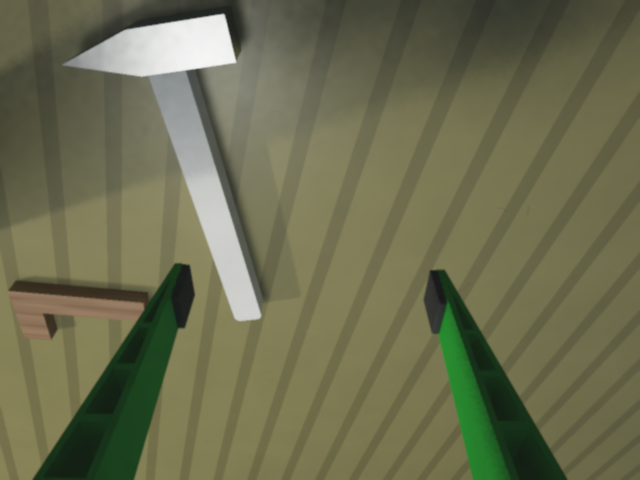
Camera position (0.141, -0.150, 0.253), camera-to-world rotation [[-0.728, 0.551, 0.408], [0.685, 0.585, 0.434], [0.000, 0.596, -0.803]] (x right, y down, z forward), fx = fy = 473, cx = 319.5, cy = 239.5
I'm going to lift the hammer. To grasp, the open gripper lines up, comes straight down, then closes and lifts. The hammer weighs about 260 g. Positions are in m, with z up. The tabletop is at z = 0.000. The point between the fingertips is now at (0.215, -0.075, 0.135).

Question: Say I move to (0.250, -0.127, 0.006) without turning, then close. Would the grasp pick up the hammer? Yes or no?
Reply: Yes

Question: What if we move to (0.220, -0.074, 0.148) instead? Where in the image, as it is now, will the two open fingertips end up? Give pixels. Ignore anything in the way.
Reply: (176, 316) and (422, 321)

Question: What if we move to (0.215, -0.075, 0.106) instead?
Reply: (209, 230) and (412, 235)

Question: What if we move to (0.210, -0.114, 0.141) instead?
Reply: (89, 209) and (365, 216)

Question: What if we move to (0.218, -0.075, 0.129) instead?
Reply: (191, 273) and (416, 278)

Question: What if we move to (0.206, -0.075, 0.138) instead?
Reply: (209, 270) and (452, 276)

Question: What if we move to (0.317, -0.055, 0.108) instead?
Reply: (108, 374) and (269, 377)
